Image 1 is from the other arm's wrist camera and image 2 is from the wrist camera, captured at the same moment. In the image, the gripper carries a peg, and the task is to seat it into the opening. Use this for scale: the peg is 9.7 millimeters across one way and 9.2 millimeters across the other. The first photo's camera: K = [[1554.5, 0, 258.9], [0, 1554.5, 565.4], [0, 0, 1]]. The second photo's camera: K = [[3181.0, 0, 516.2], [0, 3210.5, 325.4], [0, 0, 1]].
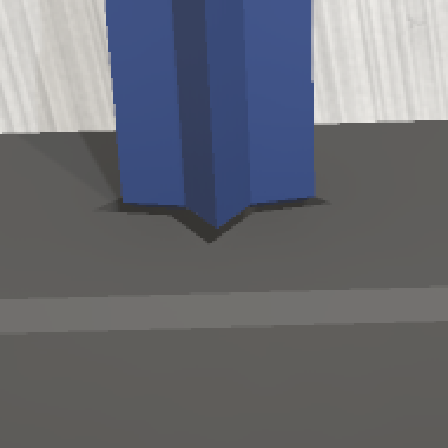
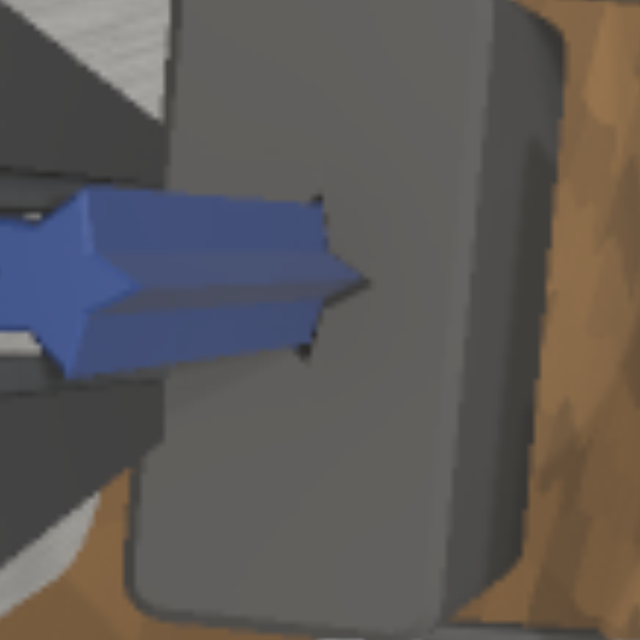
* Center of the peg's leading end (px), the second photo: [294, 272]
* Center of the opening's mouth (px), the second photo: [286, 276]
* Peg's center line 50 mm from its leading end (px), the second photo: [112, 277]
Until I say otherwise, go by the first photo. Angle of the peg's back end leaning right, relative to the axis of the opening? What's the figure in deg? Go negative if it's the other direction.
0.0
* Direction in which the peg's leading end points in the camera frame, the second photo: [0.13, -0.02, 0.99]
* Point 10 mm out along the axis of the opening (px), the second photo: [257, 277]
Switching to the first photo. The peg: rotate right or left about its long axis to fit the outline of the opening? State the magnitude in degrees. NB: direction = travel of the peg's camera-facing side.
0.0°
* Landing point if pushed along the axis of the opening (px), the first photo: [219, 195]
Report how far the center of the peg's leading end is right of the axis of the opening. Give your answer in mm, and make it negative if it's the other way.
0.3
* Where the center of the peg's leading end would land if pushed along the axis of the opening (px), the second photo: [294, 272]
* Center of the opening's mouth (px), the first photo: [212, 191]
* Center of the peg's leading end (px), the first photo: [219, 192]
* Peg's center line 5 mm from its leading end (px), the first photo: [214, 97]
